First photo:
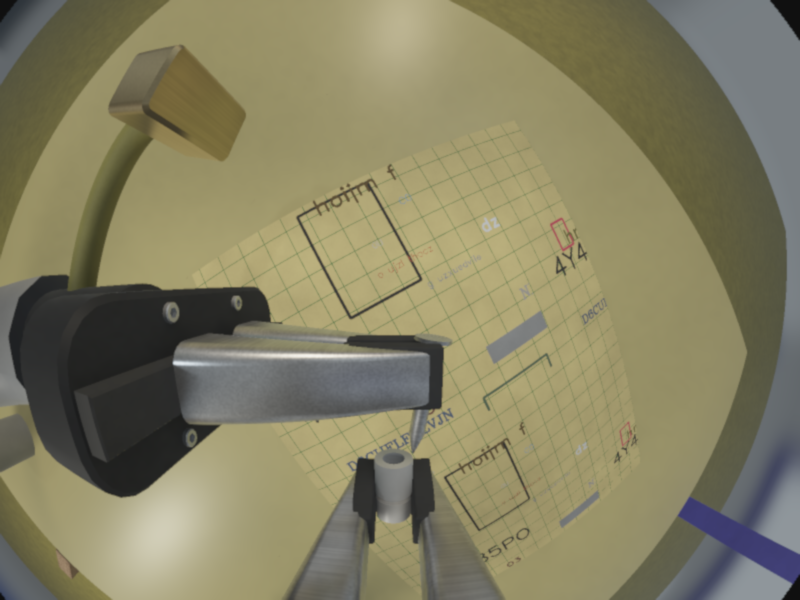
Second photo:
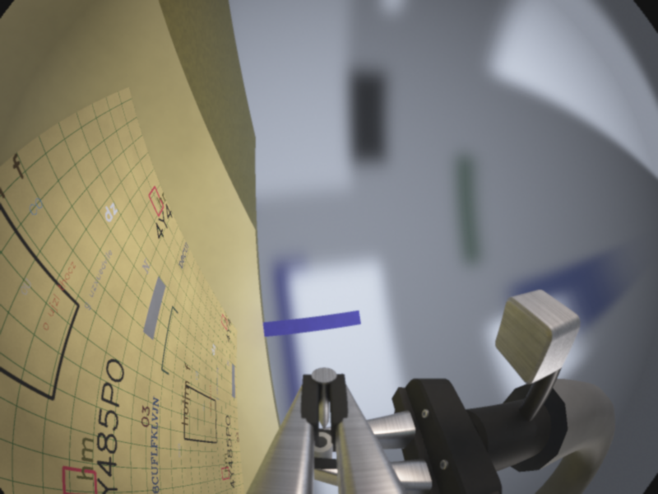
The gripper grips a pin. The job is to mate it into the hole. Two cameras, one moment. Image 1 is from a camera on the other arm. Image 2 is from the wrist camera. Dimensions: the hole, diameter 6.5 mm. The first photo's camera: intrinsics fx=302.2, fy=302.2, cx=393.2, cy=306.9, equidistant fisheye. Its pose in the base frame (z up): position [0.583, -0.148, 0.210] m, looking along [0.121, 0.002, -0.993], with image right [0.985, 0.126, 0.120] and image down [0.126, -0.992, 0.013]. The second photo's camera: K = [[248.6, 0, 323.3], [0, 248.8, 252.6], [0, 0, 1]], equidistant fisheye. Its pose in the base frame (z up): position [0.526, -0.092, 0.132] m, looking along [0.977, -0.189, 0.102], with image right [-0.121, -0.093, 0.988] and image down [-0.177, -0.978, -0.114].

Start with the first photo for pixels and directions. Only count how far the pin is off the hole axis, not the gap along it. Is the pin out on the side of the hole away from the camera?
No
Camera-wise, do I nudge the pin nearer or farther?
farther
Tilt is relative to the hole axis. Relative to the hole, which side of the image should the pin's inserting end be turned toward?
Right
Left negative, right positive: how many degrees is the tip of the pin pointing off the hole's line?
-8°
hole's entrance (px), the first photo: (393, 458)
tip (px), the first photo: (412, 452)
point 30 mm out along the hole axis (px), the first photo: (393, 361)
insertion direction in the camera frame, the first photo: [0.00, 1.00, 0.08]
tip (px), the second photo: (324, 429)
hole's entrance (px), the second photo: (320, 441)
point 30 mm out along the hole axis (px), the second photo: (318, 405)
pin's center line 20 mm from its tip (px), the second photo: (324, 399)
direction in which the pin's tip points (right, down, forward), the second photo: [0.00, 0.98, 0.18]
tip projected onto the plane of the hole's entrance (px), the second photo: (324, 432)
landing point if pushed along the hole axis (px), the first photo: (412, 461)
